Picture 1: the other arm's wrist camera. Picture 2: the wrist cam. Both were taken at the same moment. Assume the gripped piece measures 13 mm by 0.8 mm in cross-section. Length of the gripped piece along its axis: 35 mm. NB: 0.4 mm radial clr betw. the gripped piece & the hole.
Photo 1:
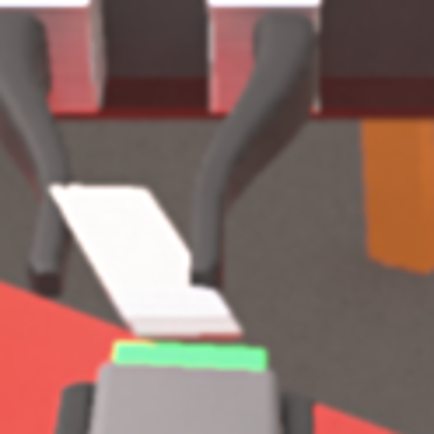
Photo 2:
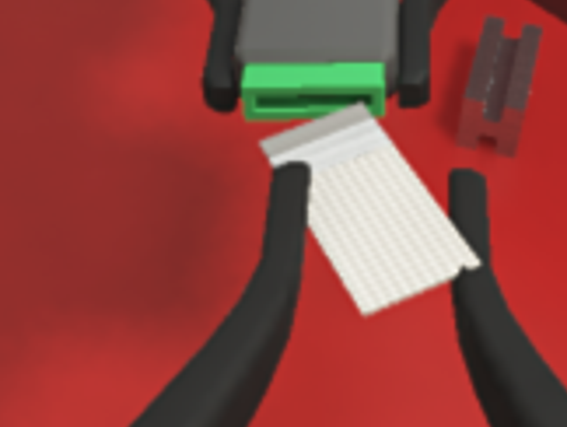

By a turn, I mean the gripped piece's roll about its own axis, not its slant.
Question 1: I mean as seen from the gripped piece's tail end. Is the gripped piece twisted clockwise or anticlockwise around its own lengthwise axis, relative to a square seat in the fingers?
Anticlockwise
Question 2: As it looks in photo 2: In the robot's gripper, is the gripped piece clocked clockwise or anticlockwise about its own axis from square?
Anticlockwise
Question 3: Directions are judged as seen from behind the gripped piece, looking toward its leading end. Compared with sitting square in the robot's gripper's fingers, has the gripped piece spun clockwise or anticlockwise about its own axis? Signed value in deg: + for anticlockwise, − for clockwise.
15
